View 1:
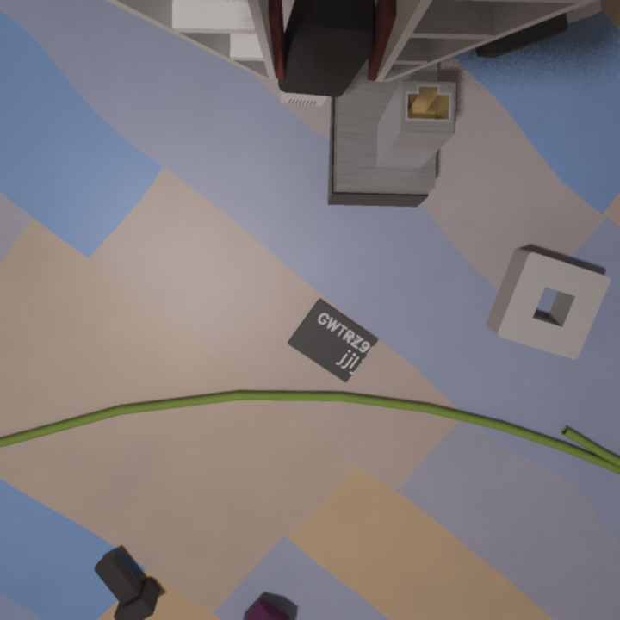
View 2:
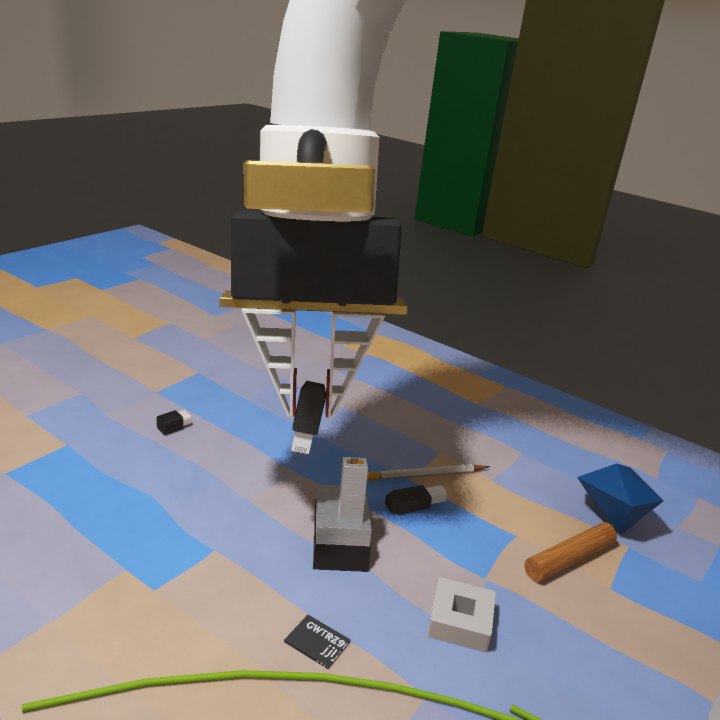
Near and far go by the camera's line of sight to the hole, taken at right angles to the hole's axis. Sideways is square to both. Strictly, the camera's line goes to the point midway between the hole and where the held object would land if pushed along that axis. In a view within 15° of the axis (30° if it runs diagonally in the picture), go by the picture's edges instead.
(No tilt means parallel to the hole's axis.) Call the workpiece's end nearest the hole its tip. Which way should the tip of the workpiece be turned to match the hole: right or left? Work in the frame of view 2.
Right
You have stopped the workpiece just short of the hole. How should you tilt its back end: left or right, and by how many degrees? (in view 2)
Left, 8°
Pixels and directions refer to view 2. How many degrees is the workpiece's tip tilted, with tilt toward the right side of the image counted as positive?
-8°
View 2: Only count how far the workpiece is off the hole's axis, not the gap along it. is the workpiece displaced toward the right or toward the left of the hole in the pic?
toward the left
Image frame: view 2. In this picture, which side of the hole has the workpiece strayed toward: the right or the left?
It has strayed toward the left.
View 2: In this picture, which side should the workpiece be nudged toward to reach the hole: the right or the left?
It should be nudged toward the right.
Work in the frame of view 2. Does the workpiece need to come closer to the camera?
No.
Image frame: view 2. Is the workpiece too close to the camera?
Yes.
